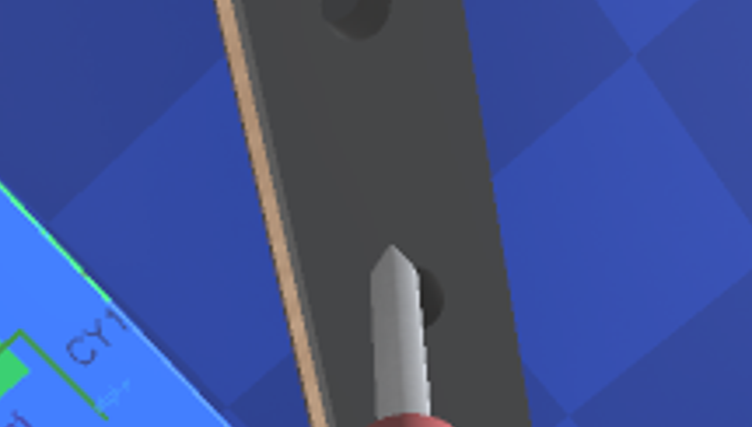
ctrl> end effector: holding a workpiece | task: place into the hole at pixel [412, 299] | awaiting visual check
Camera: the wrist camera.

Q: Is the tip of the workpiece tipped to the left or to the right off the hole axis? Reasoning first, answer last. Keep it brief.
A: Tip at (391, 248)
20 mm back along its center line: (399, 357)
If it were straight, that would be at (427, 300)
The difference has a component of 24.3 px to the left
At about 12.37 px/mm, that's 24.3 / 12.37 = 2.0 mm
Its tail end leans asin(2.0 / 20) = 6° that way, so its tip points to the right
=> Right
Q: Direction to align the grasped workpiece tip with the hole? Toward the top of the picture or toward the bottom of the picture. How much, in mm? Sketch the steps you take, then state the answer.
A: Tip at (391, 248), hole at (412, 299)
Gap along the axis ≈ 24.4 mm
Pushed straight in, it lands at (358, 200)
Its miss has a component of 100.5 px toward the top of the picture
Scale that way ≈ 9.69 px/mm
Offset = 100.5 / 9.69 = 10.4 mm
=> Down, 10.4 mm
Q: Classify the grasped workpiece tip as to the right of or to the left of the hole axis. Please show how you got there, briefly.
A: Tip at (391, 248), hole at (412, 299)
Gap along the axis ≈ 24.4 mm
Pushed straight in, it lands at (358, 200)
Its miss has a component of 55.9 px to the left
Scale that way ≈ 9.43 px/mm
Offset = 55.9 / 9.43 = 5.9 mm
=> Left
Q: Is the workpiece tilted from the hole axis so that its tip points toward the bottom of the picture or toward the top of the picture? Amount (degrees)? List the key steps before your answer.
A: Tip at (391, 248)
20 mm back along its center line: (399, 357)
If it were straight, that would be at (427, 300)
The difference has a component of 58.9 px toward the bottom of the picture
At about 12.45 px/mm, that's 58.9 / 12.45 = 4.7 mm
Its tail end leans asin(4.7 / 20) = 14° that way, so its tip points toward the top of the picture
=> Up, 14°
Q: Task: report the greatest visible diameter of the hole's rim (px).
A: 66 px
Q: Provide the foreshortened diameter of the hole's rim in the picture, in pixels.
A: 63 px
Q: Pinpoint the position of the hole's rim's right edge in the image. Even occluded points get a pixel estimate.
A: (444, 298)
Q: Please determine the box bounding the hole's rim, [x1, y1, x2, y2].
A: [380, 266, 444, 331]
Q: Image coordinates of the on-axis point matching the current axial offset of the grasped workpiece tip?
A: (452, 360)
